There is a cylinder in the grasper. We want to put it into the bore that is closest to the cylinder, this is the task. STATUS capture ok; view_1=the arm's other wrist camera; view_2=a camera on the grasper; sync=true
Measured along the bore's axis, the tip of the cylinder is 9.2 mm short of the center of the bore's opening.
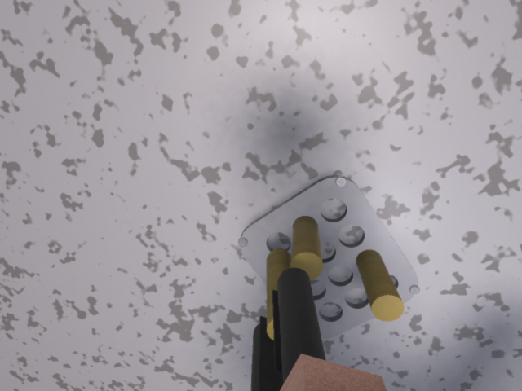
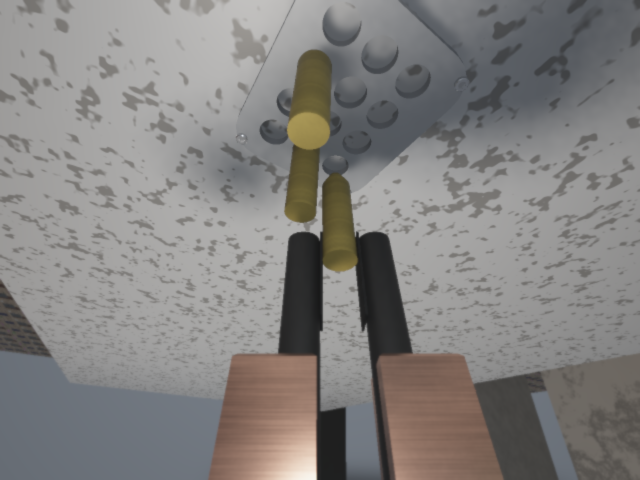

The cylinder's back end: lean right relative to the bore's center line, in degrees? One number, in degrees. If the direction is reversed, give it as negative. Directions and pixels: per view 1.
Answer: 6.2

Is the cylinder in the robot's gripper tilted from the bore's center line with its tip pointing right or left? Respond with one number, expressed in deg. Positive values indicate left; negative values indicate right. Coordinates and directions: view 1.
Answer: 6.2

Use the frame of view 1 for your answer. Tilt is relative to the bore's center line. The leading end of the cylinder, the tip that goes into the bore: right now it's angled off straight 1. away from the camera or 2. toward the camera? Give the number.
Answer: 2

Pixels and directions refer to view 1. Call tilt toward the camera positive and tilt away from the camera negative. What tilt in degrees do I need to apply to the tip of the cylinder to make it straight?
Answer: -3.9°
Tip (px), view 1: [278, 252]
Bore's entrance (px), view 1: [278, 243]
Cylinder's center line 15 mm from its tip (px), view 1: [280, 269]
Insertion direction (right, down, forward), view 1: [0.11, -0.31, 0.94]
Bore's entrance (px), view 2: [335, 166]
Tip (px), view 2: [335, 177]
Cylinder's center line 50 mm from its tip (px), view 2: [339, 256]
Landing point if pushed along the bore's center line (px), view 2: [335, 164]
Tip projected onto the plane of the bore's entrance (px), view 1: [279, 244]
